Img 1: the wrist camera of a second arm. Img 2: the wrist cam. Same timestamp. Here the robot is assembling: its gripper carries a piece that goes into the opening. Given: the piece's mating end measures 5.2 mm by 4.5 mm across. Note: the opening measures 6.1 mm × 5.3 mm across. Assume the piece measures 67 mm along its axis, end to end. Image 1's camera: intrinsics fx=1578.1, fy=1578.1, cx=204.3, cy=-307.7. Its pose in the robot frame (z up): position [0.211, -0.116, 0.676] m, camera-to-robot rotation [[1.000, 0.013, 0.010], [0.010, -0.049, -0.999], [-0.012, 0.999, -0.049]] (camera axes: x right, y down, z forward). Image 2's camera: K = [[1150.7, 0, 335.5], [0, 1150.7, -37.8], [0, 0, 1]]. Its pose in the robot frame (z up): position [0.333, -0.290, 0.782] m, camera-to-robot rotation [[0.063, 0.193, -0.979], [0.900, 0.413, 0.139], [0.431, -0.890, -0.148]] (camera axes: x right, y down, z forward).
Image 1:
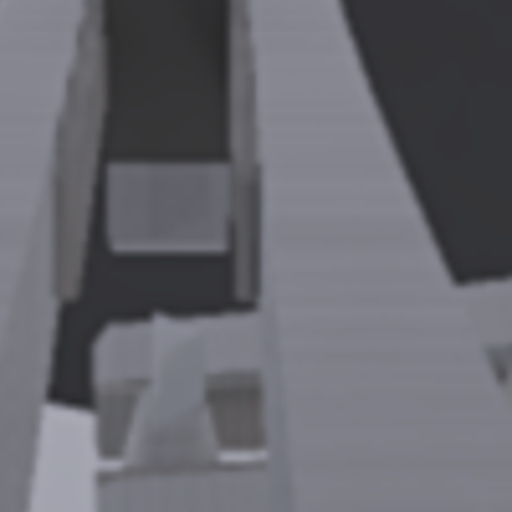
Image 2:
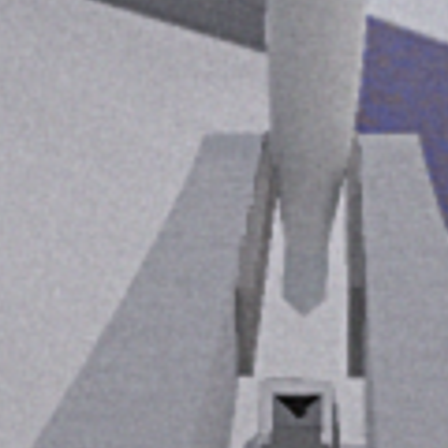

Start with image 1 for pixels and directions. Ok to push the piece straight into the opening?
Not yet. Twist the piece 4° counterclockwise, as seen from its back end. Then guide it straight in.
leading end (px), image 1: [171, 332]
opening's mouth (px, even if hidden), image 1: [170, 217]
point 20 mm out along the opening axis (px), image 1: [171, 399]
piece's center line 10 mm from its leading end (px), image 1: [172, 420]
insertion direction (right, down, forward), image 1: [0.00, -0.94, -0.35]
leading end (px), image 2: [303, 305]
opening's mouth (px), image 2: [298, 401]
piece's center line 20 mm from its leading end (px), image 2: [310, 141]
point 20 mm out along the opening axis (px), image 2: [305, 244]
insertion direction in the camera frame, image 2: [-0.04, 0.98, 0.21]
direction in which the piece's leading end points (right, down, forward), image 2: [-0.04, 0.98, 0.21]
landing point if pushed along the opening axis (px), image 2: [299, 401]
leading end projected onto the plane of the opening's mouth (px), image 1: [170, 218]
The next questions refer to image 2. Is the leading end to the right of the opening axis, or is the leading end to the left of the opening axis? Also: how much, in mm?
0 mm
